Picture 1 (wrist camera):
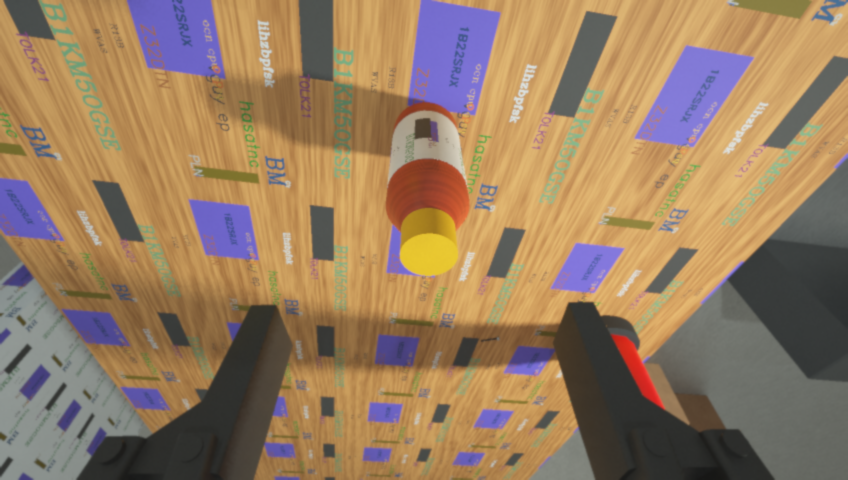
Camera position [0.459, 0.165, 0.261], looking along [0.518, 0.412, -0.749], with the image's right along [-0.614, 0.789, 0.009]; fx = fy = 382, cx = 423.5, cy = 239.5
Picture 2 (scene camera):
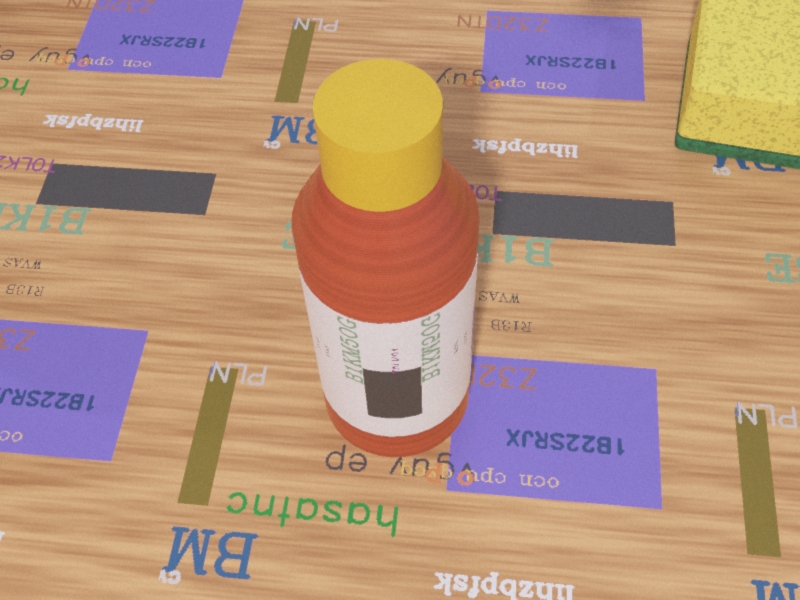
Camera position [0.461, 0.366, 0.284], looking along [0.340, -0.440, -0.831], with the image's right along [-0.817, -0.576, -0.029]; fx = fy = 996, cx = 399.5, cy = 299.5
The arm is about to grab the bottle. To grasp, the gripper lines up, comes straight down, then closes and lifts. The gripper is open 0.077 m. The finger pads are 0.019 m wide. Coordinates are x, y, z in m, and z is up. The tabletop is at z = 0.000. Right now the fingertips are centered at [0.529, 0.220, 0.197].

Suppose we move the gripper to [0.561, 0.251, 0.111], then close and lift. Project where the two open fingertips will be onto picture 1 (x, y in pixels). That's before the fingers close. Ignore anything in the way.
[357, 241] and [504, 240]

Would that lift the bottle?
Yes
